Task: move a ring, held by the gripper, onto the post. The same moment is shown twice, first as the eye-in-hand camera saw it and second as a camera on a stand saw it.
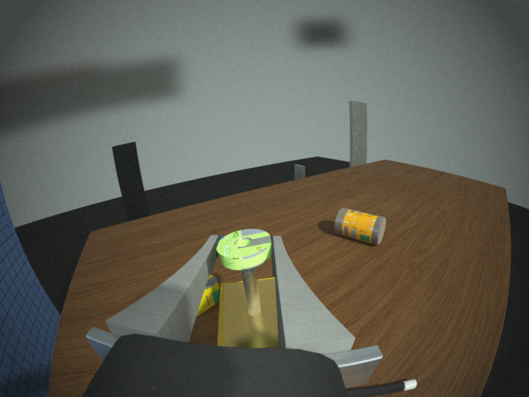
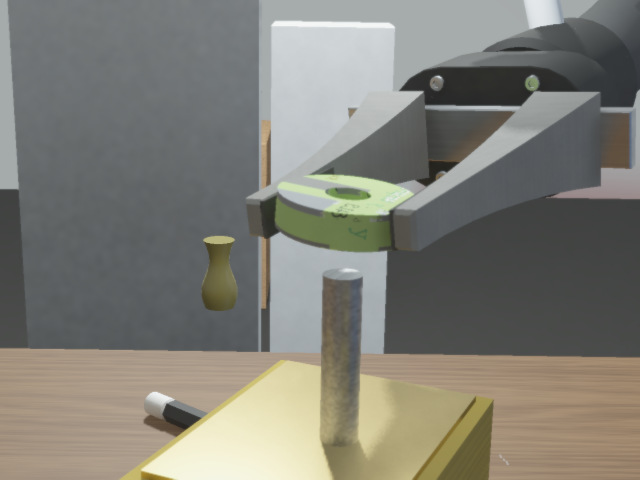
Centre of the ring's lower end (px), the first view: (245, 254)
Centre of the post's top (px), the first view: (248, 268)
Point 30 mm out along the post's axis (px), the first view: (243, 231)
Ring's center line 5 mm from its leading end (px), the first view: (244, 247)
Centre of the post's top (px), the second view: (342, 274)
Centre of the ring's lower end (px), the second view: (344, 229)
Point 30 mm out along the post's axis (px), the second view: (345, 162)
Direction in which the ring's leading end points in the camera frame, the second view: [-0.09, 0.95, 0.31]
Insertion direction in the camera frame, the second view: [-0.02, 0.97, 0.25]
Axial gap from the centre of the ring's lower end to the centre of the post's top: 12 mm
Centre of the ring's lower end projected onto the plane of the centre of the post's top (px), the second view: (343, 274)
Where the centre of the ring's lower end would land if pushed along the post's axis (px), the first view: (247, 268)
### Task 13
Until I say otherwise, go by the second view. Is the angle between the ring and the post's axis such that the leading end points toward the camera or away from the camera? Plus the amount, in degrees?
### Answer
Away, 3°
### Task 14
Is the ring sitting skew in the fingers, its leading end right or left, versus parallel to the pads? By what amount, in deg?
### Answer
Left, 9°
